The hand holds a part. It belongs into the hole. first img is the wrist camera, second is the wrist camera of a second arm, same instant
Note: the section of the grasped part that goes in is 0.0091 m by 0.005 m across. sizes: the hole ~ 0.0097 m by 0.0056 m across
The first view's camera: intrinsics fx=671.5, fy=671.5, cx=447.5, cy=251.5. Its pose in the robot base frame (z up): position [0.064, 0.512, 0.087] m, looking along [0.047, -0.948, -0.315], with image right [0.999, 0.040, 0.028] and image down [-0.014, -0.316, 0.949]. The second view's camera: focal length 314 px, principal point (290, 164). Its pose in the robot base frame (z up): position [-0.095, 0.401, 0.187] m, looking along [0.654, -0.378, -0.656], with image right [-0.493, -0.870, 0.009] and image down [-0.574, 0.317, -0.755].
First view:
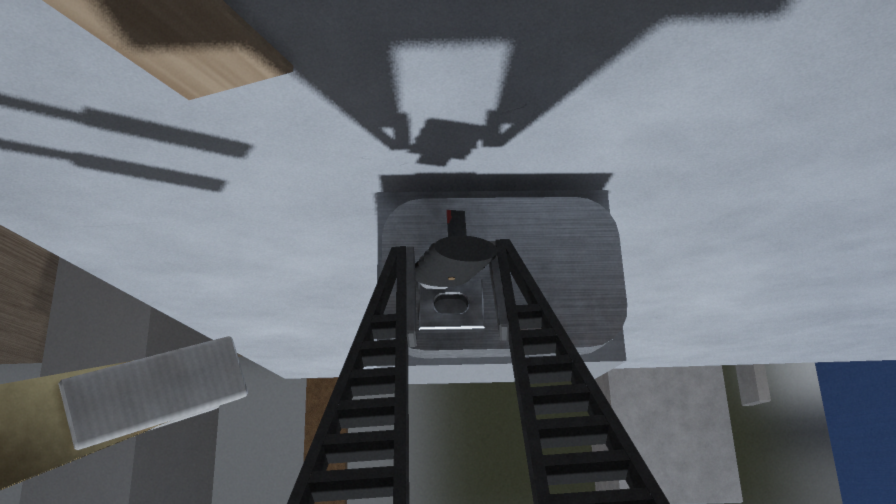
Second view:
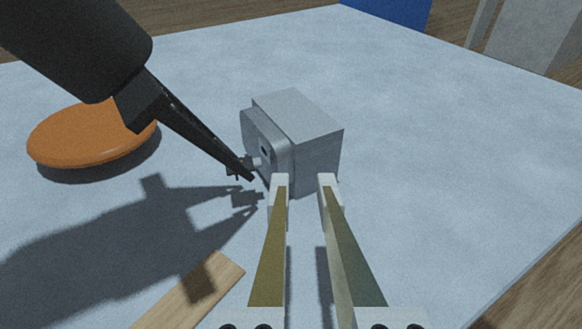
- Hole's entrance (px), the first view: (451, 303)
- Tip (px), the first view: (434, 280)
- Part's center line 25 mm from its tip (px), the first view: (464, 250)
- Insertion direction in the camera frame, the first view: [-0.04, 0.32, 0.95]
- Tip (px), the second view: (261, 162)
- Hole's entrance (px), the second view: (263, 150)
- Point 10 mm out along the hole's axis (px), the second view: (251, 155)
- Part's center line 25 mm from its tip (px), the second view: (227, 167)
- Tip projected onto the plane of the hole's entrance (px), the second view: (266, 160)
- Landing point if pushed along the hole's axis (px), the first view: (434, 285)

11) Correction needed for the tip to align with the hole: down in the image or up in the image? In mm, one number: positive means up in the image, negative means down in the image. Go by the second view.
7

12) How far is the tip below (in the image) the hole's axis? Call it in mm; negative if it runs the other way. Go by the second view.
7

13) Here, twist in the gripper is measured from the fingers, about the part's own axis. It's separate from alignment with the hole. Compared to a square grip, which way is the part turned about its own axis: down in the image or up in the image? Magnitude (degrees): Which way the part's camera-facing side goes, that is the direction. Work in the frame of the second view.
0°

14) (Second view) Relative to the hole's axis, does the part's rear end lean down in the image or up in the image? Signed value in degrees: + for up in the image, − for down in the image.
9

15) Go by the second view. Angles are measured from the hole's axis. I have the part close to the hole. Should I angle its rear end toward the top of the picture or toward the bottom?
Bottom

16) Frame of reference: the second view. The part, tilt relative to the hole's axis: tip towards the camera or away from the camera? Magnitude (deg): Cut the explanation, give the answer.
Towards, 14°

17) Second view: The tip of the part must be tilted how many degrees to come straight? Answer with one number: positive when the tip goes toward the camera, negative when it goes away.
-14°
